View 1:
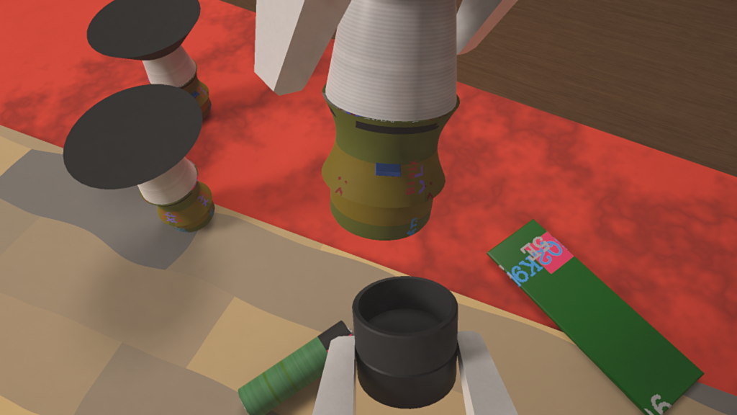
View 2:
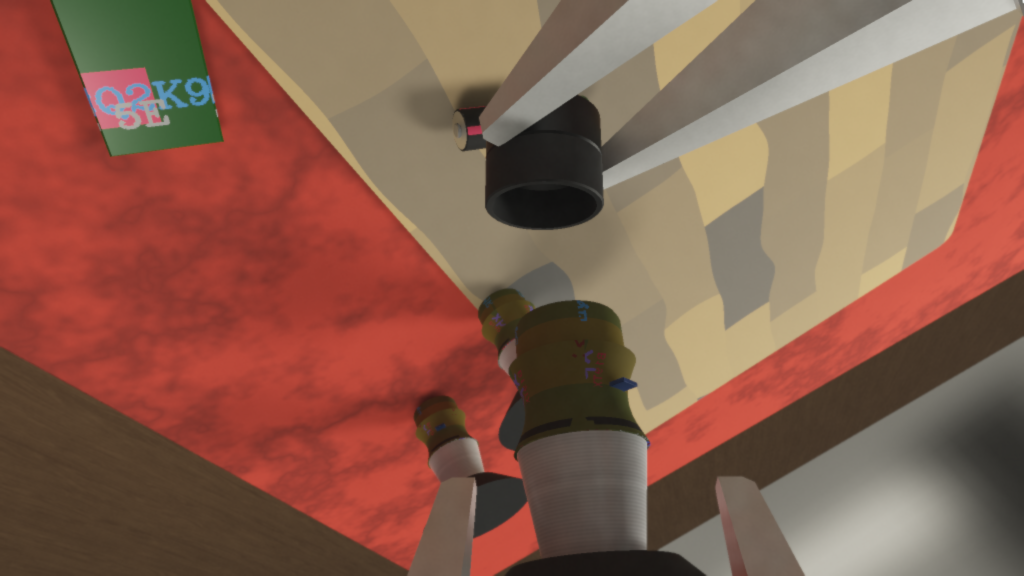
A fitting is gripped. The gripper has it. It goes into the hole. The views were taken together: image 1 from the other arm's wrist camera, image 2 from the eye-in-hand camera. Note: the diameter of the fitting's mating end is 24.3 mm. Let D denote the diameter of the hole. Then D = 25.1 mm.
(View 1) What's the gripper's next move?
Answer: Swing the fitting's back end 7 degrees to the left and 11 degrees away from the viewer, pivoting on its tip. Move the fitting 5.3 mm to the right and 1.9 mm away from the viewer. Then slide it straight in.
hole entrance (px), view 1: (404, 303)
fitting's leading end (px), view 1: (380, 210)
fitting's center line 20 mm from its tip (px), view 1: (387, 135)
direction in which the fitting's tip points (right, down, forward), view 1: [-0.06, 0.82, 0.57]
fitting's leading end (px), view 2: (566, 324)
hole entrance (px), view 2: (544, 207)
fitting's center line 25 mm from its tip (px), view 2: (579, 430)
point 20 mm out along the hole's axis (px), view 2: (545, 287)
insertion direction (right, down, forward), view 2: [0.00, -0.95, 0.30]
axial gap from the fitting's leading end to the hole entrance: 28.3 mm
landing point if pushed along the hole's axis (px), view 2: (564, 212)
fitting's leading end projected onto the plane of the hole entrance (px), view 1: (384, 307)
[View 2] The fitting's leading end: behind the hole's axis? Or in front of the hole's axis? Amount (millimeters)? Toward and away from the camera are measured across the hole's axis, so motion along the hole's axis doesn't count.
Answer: 3.0 mm behind
